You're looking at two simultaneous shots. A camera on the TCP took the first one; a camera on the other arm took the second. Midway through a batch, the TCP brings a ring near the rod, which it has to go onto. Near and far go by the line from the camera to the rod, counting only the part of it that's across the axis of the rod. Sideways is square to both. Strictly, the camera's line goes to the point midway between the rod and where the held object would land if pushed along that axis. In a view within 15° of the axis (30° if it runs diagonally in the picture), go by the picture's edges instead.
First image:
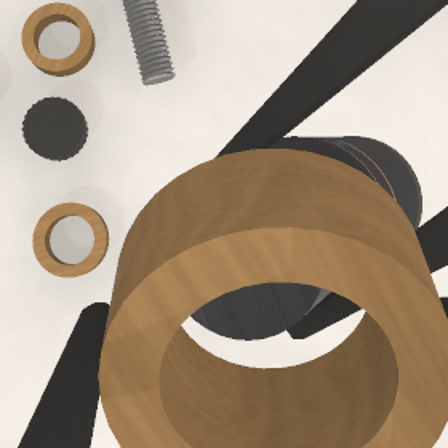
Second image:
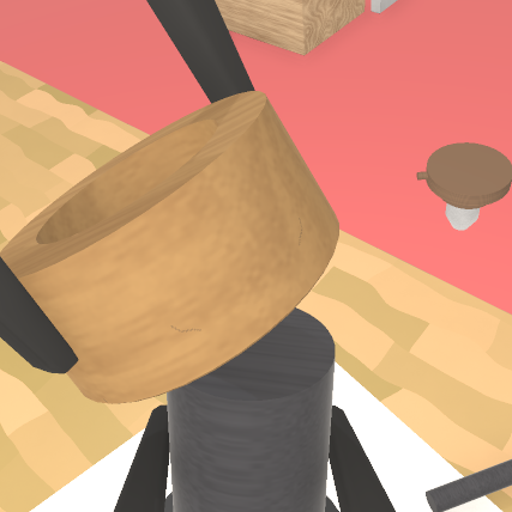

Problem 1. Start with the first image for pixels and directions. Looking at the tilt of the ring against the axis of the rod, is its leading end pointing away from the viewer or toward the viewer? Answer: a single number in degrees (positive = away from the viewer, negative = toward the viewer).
1
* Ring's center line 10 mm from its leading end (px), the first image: (275, 347)
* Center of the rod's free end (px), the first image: (242, 253)
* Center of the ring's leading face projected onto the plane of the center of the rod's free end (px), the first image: (288, 273)
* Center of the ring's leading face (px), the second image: (204, 292)
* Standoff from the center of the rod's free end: 0.0089 m
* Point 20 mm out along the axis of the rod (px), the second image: (250, 184)

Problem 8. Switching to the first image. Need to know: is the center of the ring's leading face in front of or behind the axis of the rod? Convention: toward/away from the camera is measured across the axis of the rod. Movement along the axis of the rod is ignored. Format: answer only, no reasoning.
In front

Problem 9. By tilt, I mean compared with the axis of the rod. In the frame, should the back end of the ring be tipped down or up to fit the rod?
up

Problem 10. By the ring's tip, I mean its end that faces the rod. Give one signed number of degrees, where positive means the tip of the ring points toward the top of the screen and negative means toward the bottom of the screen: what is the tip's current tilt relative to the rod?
31
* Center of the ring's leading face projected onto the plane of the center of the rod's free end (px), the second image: (206, 360)
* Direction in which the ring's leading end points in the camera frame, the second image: [0.52, 0.80, 0.29]
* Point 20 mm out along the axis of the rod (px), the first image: (187, 278)

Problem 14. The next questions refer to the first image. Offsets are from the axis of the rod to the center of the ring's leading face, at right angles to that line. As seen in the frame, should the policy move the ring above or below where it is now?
Above
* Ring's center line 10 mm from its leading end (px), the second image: (153, 217)
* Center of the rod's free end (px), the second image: (249, 344)
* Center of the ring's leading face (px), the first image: (270, 285)
